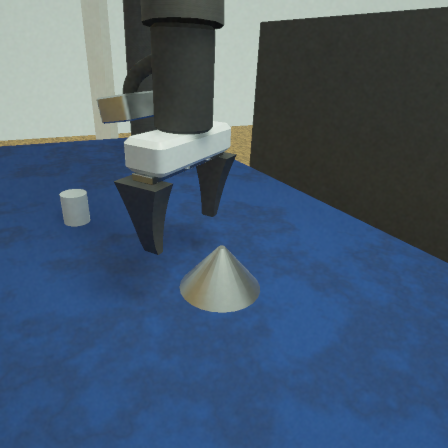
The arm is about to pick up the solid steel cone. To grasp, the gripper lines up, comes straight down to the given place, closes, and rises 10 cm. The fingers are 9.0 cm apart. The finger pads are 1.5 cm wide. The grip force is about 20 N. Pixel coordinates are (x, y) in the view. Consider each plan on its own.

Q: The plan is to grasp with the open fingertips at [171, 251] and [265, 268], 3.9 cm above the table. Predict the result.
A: It slips out as the fingers close.

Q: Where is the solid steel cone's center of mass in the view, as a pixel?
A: [220, 275]

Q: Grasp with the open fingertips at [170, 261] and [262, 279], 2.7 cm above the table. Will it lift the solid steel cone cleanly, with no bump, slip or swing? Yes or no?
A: No
